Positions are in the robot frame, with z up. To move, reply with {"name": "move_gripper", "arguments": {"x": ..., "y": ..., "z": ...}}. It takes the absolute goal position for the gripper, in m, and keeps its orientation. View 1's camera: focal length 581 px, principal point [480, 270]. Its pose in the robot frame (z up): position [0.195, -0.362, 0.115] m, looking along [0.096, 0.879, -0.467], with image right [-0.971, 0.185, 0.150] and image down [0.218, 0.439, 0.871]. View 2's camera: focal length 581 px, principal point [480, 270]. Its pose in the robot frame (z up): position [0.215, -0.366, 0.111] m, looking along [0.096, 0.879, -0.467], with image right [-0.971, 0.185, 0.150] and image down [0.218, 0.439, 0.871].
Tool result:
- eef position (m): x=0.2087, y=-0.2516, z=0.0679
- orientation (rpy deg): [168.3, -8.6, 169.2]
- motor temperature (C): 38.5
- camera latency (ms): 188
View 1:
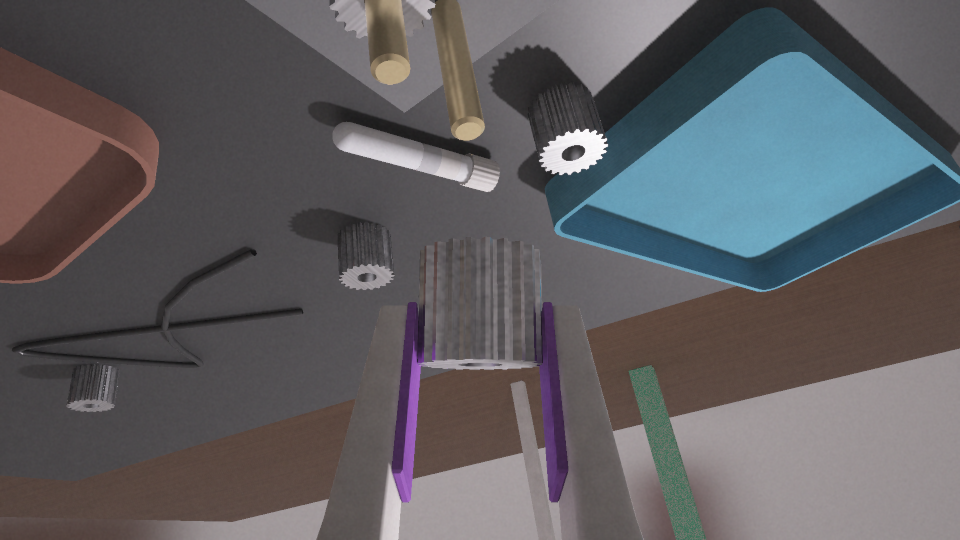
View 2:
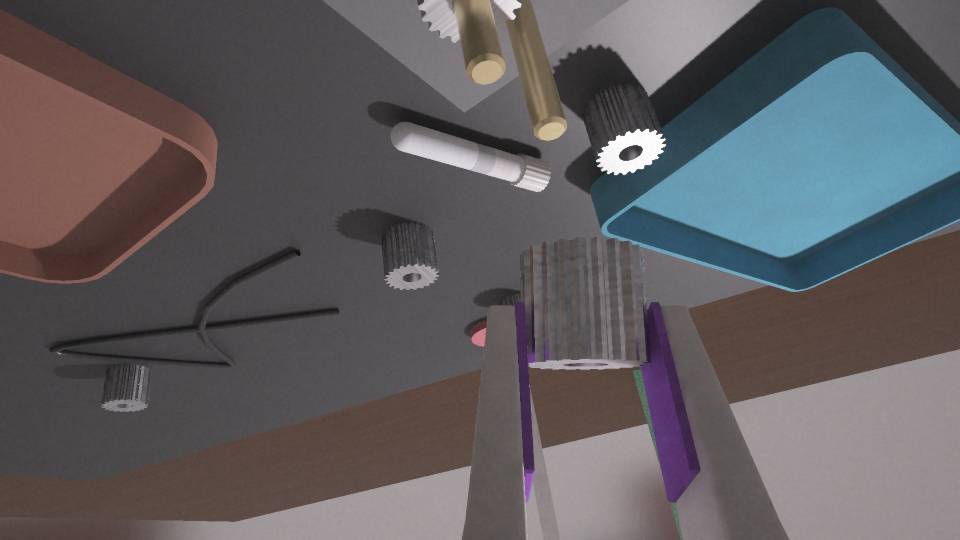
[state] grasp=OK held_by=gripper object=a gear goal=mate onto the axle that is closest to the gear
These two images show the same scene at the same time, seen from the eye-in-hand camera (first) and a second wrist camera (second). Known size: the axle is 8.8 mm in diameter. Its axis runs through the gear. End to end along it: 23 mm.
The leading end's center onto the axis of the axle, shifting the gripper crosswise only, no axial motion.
{"name": "move_gripper", "arguments": {"x": 0.2070, "y": -0.2435, "z": 0.0679}}
